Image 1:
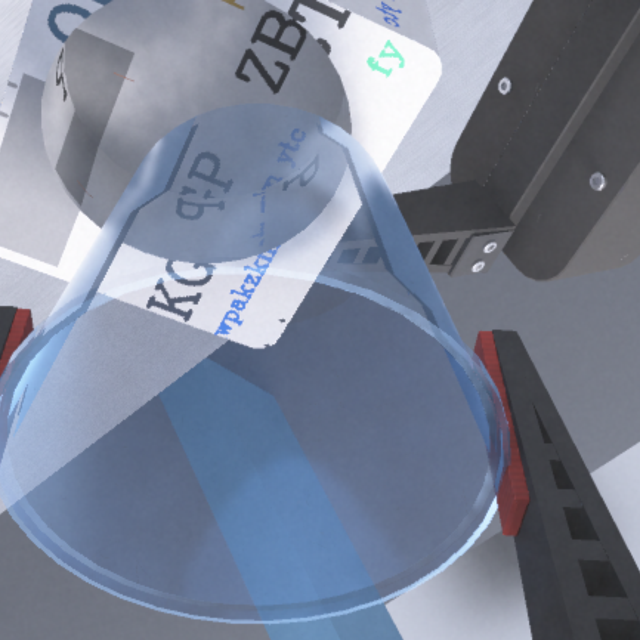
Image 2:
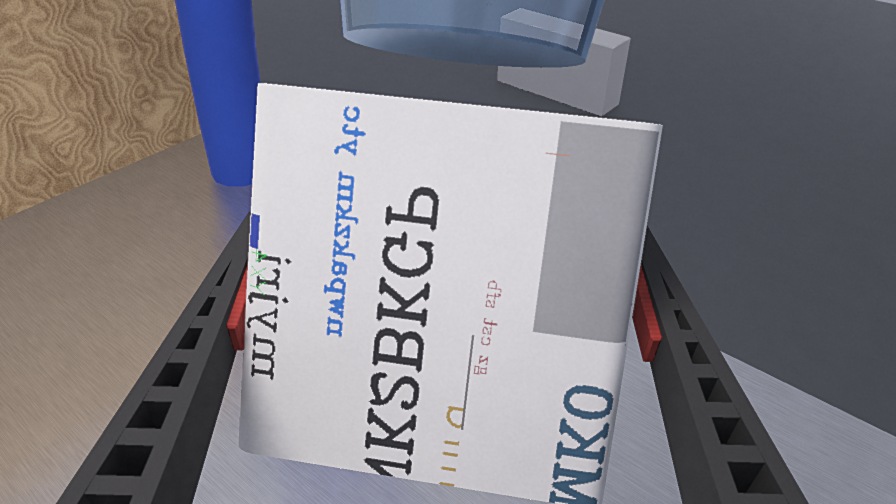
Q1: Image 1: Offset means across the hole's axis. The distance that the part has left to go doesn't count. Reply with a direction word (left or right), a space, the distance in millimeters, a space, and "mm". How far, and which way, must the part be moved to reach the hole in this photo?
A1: left 13.4 mm
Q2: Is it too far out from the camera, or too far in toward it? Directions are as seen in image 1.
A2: Too far out from the camera, 10.5 mm.
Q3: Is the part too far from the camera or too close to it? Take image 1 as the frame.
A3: Too far from the camera, by 10.5 mm.
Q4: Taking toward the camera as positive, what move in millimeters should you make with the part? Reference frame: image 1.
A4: 10.5 mm
